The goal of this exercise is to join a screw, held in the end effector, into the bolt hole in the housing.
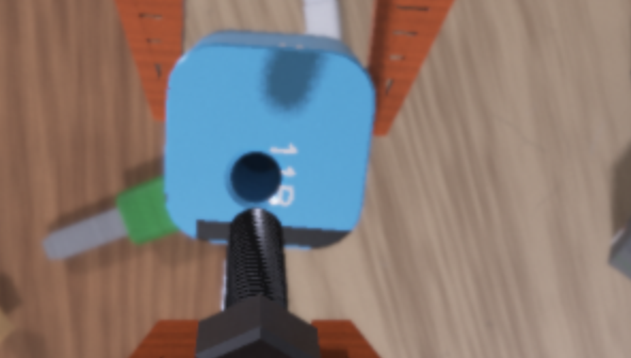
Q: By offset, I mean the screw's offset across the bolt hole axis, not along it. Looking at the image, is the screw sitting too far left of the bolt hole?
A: No
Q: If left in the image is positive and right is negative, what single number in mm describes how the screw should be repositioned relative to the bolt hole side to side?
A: +0.7 mm
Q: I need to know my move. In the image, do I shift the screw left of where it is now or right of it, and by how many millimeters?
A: Left of it, 0.7 mm
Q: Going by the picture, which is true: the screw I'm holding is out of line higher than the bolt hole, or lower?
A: lower
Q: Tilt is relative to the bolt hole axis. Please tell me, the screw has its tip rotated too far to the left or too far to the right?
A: Too far to the left.
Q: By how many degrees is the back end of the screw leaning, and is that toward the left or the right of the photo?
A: 2°, toward the right.
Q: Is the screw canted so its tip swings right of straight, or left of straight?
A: Left
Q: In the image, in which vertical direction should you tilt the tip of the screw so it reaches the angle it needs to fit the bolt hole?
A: Down
